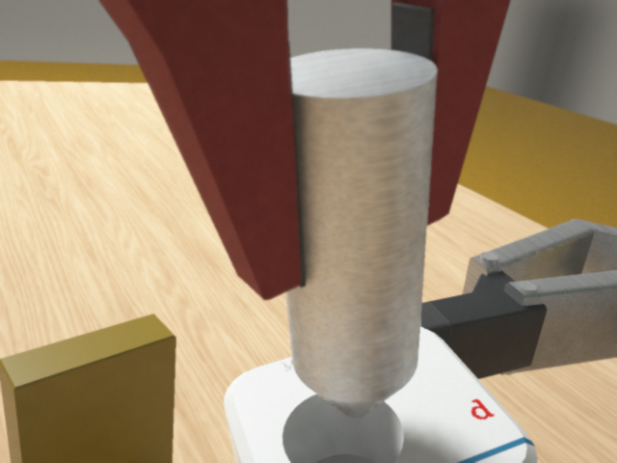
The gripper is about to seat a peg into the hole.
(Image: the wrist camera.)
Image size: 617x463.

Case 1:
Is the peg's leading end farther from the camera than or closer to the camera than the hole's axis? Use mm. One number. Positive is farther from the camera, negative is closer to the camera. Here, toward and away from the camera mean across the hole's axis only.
3

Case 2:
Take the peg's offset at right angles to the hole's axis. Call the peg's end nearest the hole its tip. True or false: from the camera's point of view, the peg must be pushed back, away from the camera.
False

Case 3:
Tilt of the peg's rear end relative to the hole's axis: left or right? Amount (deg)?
Right, 1 degree

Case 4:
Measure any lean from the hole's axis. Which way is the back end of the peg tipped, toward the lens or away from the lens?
Toward the lens

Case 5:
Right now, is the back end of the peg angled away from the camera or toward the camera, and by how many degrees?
Toward the camera, 2 degrees

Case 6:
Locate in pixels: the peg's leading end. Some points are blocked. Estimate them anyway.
(355, 406)

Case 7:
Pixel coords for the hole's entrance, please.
(342, 432)

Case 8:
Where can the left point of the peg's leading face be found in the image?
(340, 406)

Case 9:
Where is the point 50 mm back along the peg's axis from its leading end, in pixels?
(350, 114)

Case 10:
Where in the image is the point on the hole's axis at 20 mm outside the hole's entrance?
(336, 337)

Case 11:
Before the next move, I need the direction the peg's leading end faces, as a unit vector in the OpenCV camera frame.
[0.05, 0.85, 0.52]

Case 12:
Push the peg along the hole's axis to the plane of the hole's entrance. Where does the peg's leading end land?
(355, 420)

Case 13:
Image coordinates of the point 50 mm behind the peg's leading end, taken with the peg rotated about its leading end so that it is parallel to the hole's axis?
(342, 109)
